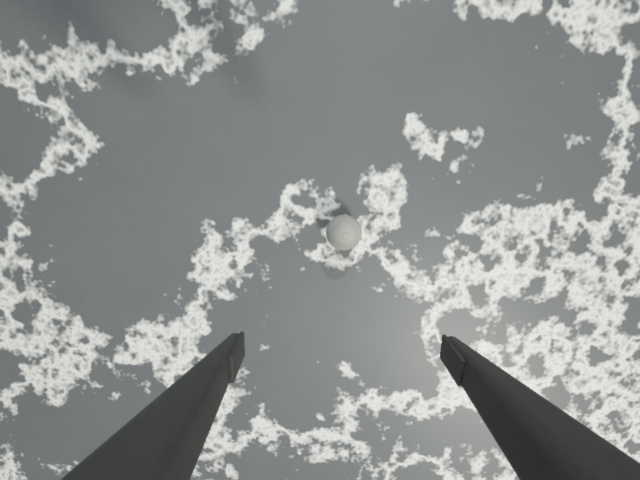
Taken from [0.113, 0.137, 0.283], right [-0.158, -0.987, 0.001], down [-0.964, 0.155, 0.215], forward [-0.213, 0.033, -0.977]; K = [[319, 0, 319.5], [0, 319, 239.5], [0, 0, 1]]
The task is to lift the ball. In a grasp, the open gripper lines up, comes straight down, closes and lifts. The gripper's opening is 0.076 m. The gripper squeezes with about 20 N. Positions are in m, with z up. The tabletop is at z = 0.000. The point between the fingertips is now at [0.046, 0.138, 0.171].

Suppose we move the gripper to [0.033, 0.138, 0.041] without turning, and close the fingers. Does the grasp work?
No

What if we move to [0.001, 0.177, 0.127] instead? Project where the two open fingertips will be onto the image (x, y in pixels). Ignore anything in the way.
[212, 382] and [349, 384]

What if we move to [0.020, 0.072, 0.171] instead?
[422, 376] and [613, 379]

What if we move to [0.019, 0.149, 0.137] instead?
[250, 357] and [399, 359]
